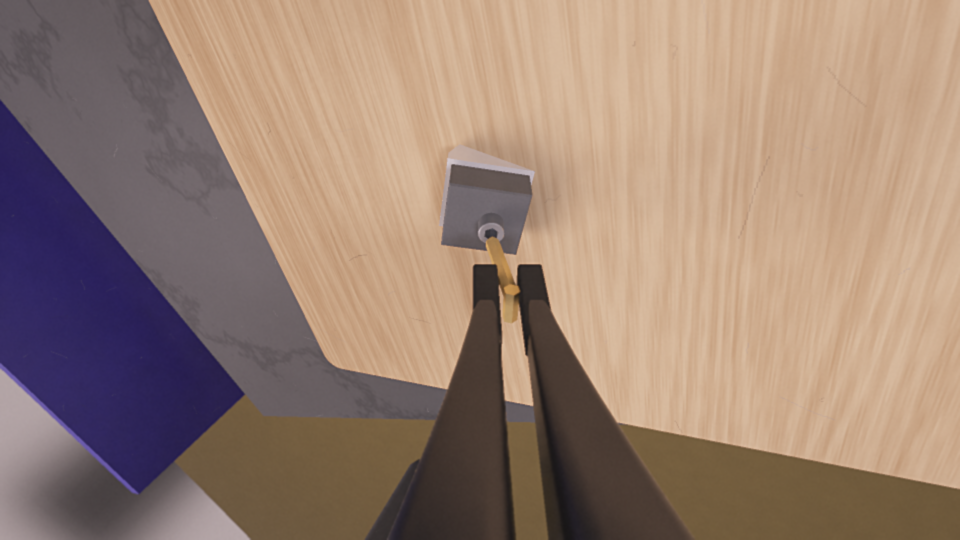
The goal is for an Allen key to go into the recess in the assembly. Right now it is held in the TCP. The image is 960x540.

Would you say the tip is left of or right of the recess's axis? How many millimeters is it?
right, 0.2 mm
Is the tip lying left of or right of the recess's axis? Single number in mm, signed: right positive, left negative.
0.2
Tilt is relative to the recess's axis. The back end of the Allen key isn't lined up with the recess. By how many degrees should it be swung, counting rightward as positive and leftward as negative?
-11.7°
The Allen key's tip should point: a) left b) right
b
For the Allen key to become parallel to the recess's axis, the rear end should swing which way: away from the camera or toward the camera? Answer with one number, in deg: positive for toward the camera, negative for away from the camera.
0.6
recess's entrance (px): (491, 234)
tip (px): (491, 242)
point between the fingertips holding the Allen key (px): (506, 274)
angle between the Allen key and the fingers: 12.4 deg
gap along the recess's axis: 5.6 mm
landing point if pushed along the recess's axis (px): (491, 234)
